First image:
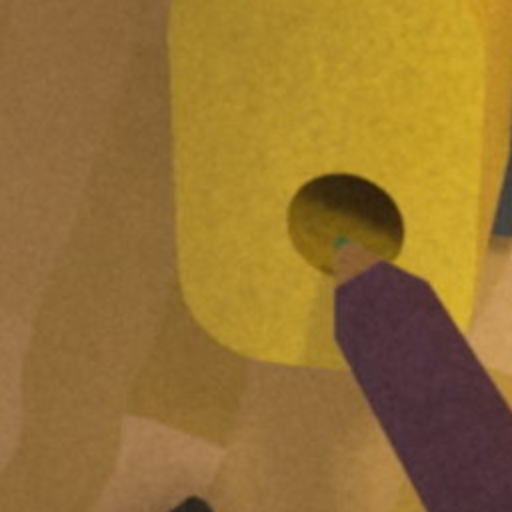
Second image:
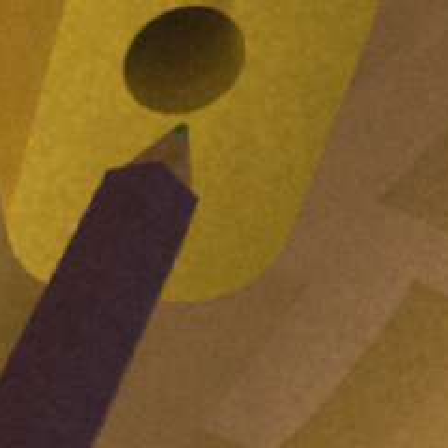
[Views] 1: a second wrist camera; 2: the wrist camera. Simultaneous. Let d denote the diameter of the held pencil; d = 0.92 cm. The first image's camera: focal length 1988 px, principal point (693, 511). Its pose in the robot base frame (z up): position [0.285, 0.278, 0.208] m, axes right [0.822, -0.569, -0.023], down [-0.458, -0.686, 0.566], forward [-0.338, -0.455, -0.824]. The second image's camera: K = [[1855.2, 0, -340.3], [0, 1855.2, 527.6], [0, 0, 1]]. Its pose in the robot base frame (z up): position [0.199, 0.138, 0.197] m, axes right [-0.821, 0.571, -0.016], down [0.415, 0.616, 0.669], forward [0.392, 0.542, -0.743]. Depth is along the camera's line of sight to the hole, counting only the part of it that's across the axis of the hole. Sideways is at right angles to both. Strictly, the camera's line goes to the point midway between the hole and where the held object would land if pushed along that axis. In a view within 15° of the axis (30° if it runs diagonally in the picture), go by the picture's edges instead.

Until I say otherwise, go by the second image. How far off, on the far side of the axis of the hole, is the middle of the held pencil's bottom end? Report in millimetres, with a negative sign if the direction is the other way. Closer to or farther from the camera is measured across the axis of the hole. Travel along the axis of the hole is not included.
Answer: 2
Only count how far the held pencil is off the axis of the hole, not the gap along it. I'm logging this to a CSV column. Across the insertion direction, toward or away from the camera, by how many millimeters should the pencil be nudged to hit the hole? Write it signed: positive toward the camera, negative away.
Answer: 2
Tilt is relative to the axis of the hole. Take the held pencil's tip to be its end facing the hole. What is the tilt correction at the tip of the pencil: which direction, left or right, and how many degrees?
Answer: Left, 21°
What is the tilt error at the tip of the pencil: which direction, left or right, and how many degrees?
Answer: Right, 21°
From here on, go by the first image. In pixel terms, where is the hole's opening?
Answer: (345, 227)
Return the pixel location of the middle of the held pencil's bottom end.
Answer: (340, 240)
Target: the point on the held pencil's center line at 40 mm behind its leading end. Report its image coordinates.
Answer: (472, 465)
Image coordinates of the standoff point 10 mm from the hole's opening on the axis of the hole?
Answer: (326, 277)
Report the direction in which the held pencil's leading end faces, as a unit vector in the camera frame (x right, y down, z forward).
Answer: [-0.38, -0.52, 0.77]
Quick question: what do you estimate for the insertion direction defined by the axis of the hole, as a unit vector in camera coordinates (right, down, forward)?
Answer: [0.02, -0.57, 0.82]
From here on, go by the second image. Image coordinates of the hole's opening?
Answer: (183, 61)
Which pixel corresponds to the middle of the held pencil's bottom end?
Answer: (183, 127)
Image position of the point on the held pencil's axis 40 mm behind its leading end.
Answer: (61, 380)
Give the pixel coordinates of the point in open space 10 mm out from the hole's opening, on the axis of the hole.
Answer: (206, 116)
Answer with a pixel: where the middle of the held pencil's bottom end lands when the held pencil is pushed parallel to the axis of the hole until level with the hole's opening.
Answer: (167, 85)
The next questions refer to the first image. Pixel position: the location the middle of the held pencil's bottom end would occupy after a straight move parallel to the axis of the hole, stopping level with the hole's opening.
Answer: (354, 203)
